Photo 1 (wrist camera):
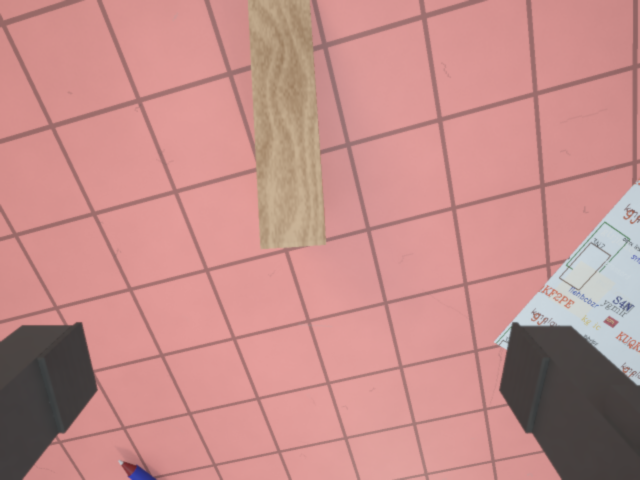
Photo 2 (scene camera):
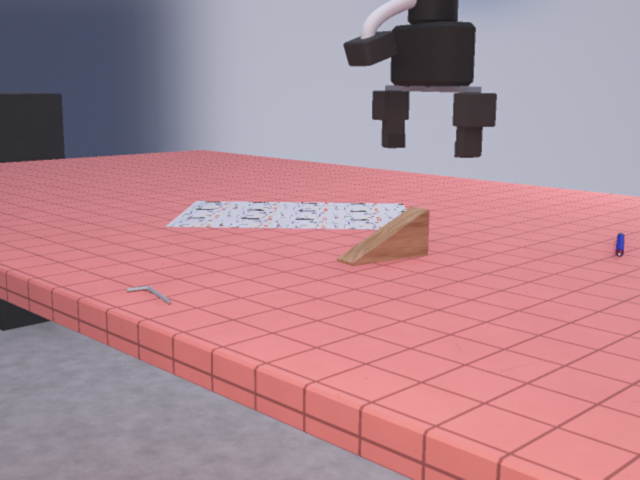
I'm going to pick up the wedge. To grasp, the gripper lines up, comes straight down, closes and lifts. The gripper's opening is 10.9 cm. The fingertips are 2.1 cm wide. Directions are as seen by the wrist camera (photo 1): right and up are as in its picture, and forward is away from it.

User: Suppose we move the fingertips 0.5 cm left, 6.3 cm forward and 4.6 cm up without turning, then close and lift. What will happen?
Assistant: It's held firmly, and lifts cleanly.

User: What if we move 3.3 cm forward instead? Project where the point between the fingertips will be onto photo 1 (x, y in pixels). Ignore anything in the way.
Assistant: (304, 328)

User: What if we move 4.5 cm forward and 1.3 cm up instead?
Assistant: (304, 287)

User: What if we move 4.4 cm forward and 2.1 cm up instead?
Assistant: (304, 265)

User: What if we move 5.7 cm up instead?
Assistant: (298, 141)

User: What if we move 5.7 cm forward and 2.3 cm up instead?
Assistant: (305, 258)

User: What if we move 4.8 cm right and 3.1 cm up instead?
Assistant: (479, 238)

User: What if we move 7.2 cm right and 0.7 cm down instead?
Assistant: (570, 383)

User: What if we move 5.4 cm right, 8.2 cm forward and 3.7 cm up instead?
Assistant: (420, 226)
